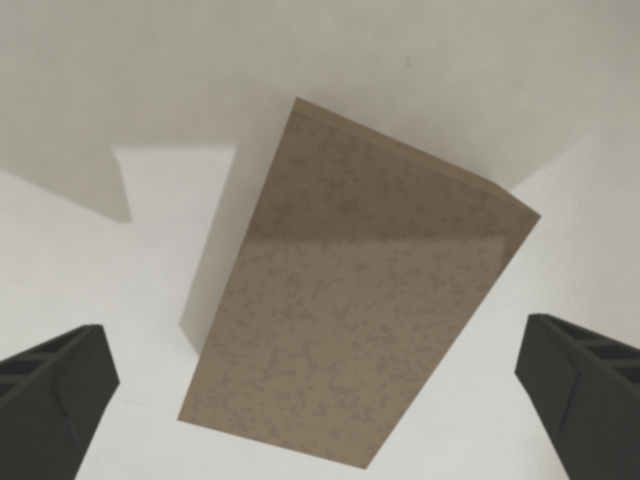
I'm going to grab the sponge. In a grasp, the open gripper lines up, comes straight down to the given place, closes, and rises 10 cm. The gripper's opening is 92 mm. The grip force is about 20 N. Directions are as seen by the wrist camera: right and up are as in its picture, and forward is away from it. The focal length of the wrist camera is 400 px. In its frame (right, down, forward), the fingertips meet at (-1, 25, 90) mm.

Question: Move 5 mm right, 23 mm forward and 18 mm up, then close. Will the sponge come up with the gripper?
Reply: Yes

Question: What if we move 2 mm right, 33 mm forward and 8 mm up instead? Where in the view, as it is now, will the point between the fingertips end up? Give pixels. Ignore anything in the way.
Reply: (325, 294)

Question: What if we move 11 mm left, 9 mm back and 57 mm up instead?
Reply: (263, 80)

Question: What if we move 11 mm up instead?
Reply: (317, 301)

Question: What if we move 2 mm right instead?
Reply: (328, 349)

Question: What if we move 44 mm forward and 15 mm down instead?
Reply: (318, 359)
